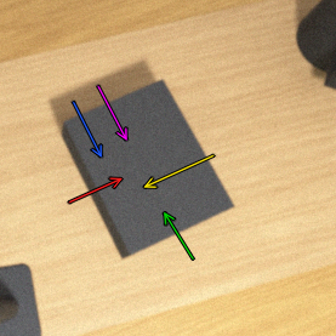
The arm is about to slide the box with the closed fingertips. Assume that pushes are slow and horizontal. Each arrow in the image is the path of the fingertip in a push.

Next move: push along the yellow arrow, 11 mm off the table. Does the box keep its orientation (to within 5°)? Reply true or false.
false
